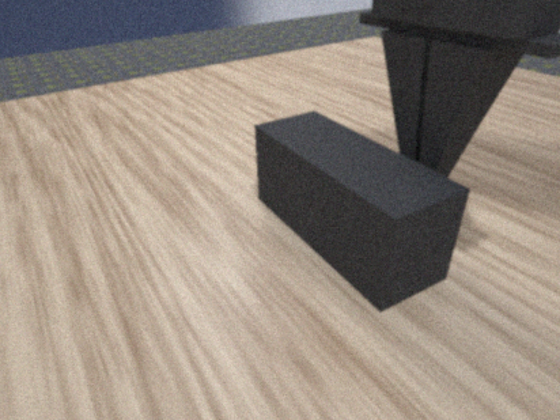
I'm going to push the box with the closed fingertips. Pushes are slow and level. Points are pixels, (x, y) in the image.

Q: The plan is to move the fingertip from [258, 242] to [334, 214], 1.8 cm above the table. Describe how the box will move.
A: It slides along with almost no turn.
